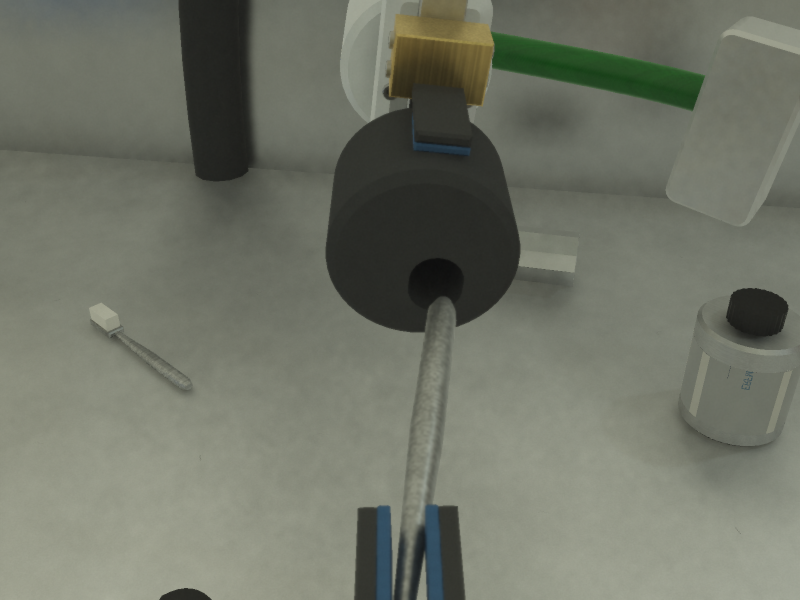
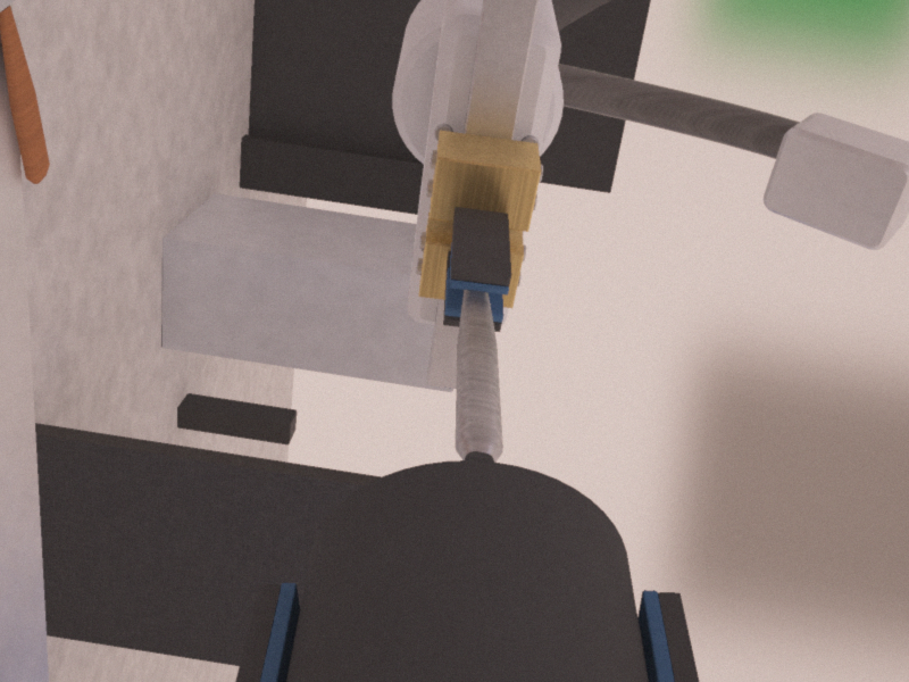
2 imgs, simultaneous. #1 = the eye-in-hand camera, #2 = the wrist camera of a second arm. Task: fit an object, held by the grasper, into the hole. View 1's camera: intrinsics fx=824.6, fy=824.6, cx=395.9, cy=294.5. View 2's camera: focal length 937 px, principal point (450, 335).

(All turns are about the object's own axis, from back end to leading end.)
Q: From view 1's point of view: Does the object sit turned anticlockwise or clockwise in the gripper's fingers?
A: anticlockwise
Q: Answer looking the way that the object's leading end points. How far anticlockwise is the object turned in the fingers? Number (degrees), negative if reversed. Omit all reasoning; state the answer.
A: +5
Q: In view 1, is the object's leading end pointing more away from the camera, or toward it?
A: away
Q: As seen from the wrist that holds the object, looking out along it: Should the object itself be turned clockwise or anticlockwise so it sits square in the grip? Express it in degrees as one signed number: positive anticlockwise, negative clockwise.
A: -5
